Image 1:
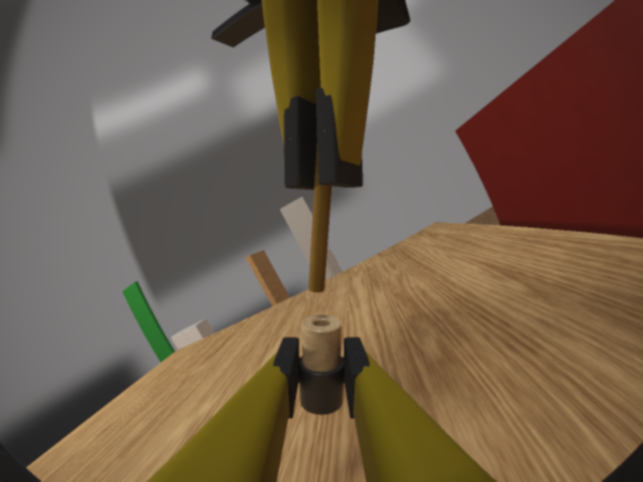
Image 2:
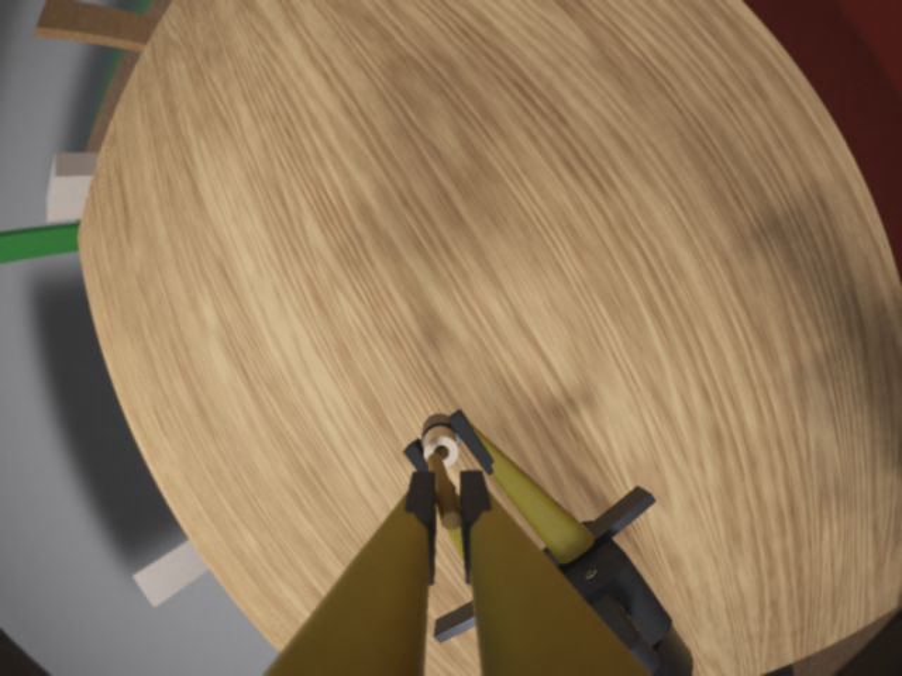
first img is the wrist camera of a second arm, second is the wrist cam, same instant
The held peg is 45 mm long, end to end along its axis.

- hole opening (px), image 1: (321,322)
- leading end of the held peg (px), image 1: (316,290)
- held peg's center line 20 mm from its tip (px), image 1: (320,227)
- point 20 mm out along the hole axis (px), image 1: (321,261)
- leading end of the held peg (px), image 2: (434,459)
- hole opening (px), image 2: (441,452)
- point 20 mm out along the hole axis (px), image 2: (443,471)
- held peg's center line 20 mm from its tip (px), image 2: (440,481)
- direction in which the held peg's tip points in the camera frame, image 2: [-0.13, 0.00, 0.99]
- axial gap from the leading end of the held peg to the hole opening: 10 mm
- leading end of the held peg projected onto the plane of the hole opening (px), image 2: (434,450)
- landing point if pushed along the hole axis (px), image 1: (316,319)
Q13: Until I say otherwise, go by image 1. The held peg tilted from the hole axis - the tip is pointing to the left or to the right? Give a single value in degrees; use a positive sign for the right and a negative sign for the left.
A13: -4
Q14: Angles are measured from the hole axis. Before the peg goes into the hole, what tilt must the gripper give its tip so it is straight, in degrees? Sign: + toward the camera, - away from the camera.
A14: +2°
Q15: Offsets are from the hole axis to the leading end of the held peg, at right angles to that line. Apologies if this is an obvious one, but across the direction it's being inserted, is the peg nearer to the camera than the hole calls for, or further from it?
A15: further
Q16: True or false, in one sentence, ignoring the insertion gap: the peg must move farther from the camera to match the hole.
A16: False, it must not move farther from the camera.
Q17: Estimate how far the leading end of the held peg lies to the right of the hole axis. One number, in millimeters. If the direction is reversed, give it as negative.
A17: -2
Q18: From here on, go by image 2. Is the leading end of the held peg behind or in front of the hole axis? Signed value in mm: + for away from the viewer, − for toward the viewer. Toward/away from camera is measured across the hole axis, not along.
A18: -1
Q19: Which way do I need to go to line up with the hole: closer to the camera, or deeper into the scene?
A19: Deeper into the scene.
